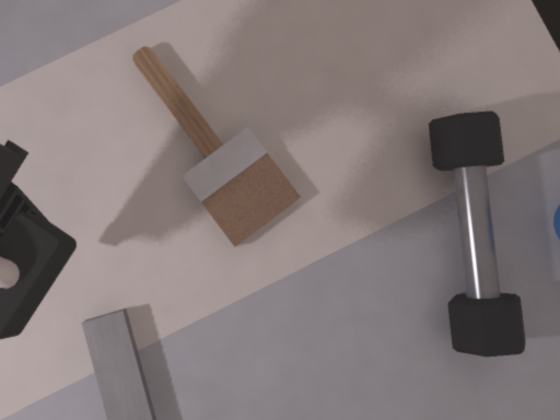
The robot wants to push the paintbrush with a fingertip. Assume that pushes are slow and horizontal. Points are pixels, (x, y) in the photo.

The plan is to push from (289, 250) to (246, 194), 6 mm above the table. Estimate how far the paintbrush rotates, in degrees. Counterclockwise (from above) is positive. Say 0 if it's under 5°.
0
